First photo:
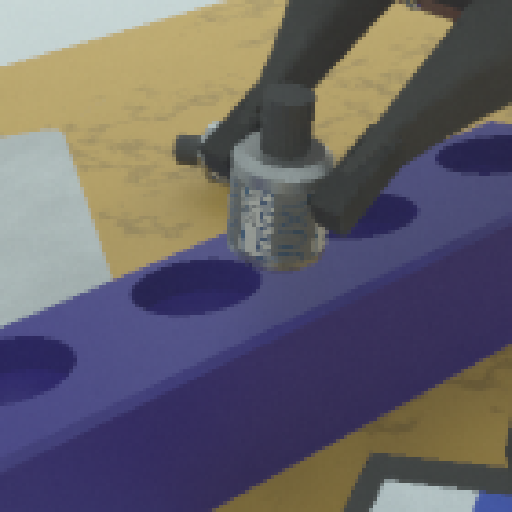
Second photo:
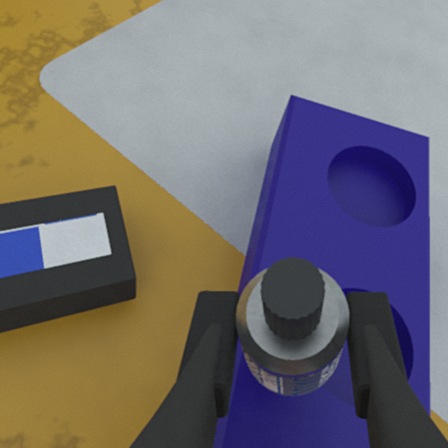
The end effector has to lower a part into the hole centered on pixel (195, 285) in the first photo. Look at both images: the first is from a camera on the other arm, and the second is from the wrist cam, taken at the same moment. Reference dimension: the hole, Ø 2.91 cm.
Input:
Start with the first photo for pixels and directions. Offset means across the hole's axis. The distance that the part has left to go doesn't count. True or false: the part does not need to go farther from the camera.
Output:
False
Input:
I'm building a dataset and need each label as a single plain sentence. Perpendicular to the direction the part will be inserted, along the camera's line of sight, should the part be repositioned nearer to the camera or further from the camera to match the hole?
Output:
It should be repositioned further from the camera.
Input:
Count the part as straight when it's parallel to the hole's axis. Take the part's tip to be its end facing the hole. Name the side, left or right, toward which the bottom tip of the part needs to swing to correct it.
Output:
right
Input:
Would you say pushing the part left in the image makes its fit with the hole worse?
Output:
No
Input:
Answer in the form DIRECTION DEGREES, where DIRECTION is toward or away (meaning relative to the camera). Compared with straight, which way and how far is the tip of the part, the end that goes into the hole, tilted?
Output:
away 11
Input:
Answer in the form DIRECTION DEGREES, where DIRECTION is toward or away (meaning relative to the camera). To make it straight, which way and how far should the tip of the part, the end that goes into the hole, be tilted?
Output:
toward 11
